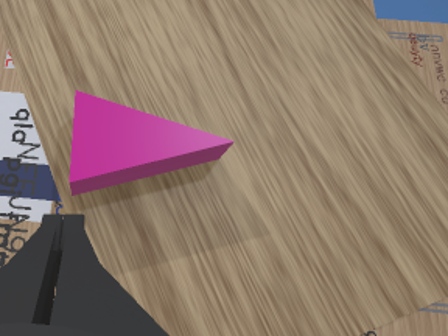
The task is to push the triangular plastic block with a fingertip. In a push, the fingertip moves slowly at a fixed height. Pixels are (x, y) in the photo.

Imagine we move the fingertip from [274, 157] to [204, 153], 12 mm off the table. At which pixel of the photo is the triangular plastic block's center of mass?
[124, 146]

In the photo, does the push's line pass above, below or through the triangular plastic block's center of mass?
Through it

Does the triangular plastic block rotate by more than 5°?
No
